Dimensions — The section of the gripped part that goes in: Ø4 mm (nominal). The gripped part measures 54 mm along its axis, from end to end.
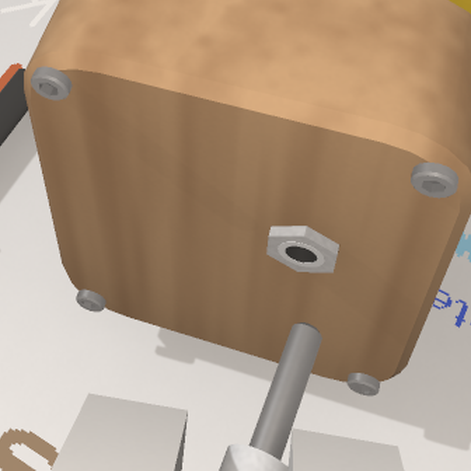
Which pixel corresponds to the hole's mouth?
(301, 254)
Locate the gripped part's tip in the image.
(308, 328)
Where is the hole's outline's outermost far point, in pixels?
(299, 261)
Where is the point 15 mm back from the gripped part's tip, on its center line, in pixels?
(269, 439)
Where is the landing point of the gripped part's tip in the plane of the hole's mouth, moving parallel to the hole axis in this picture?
(321, 267)
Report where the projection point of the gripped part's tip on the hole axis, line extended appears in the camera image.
(286, 315)
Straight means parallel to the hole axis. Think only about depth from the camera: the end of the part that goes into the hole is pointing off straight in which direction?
Away from the camera
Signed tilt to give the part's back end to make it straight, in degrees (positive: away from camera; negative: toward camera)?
+3°
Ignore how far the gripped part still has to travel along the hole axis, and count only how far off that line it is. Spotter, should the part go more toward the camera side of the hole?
Yes
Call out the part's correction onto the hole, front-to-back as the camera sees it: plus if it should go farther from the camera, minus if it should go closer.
-1.9 mm
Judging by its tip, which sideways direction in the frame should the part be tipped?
Left
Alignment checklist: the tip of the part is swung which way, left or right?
right
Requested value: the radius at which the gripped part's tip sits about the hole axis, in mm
3.6 mm
